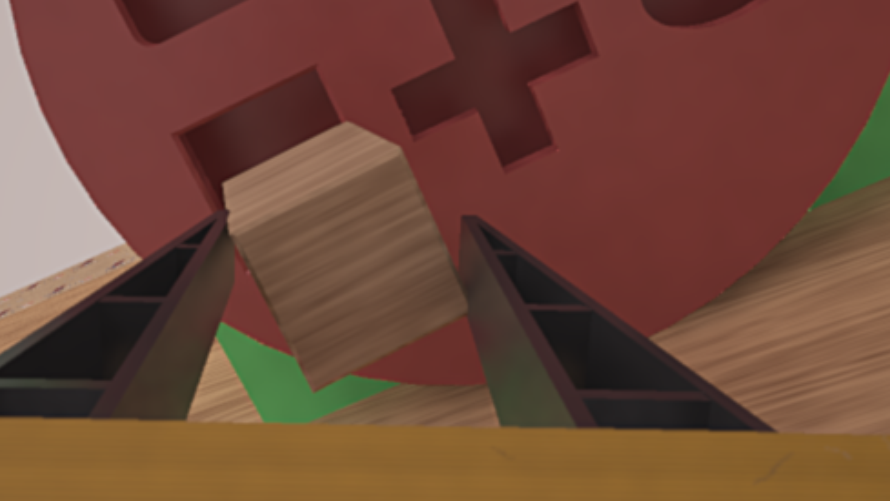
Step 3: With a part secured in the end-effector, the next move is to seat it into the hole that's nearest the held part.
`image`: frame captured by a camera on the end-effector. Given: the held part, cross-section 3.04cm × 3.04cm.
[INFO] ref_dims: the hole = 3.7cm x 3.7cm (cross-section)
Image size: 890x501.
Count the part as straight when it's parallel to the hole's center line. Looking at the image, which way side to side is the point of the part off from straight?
Left
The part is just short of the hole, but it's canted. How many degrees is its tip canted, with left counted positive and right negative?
+9°
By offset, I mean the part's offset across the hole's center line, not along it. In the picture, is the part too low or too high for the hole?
It's too low in the picture.
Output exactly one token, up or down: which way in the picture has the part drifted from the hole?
down
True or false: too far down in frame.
True
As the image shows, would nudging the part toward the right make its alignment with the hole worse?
Yes
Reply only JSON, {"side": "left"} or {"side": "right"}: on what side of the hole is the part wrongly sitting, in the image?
{"side": "right"}
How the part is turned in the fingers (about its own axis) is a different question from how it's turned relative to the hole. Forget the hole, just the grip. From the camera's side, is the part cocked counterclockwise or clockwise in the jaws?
counterclockwise
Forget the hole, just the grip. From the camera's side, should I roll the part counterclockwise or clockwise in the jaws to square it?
clockwise
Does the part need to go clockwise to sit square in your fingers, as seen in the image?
Yes
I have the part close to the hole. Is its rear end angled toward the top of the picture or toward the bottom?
Top
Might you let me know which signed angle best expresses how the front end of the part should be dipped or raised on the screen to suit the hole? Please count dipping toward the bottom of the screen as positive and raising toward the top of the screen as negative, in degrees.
-6°
